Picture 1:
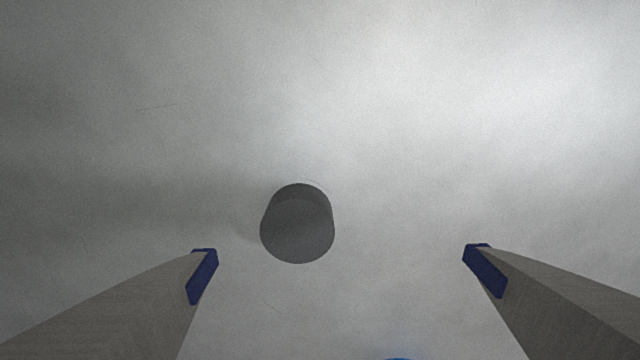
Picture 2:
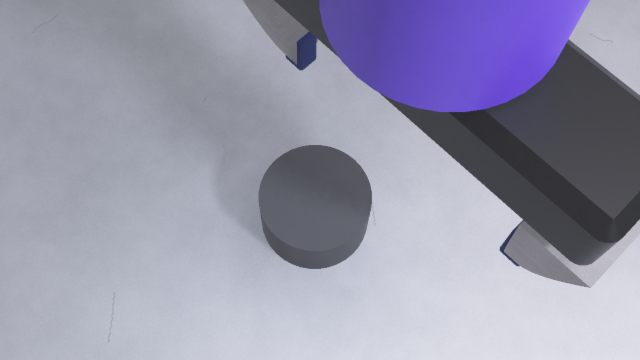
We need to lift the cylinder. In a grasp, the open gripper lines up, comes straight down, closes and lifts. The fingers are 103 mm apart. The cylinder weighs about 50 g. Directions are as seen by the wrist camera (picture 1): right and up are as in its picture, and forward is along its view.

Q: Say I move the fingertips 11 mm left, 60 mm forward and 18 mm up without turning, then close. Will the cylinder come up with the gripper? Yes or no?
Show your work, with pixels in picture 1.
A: Open fingertips: [242, 200] and [392, 198]
Their height above the table: 16 mm
Way in: clear.
The fingers overlap it by 12 mm from their tips.
They meet a corner or a slope.
That's too steep for friction to hold.
Answer: No
